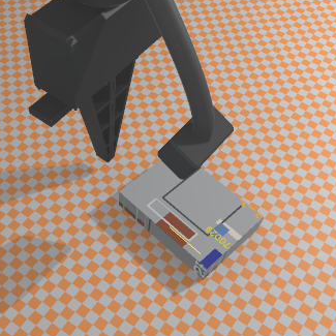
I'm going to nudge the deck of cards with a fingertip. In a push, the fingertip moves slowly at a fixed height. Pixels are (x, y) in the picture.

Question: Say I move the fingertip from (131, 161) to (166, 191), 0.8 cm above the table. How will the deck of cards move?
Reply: It slides along with almost no turn.
